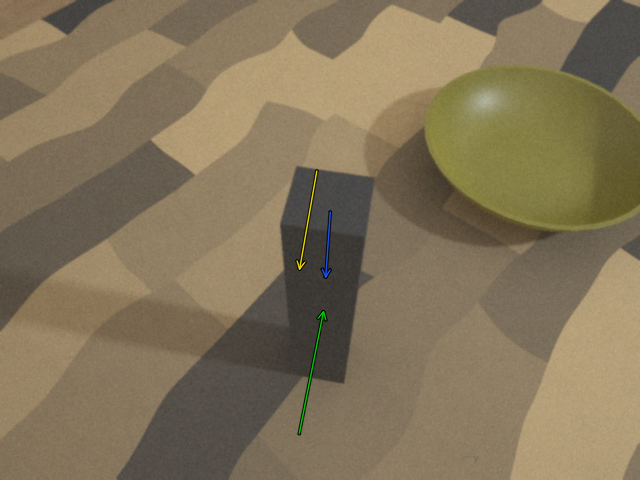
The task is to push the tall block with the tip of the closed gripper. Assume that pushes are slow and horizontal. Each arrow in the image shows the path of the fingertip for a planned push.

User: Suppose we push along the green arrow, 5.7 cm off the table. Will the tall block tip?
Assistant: Yes
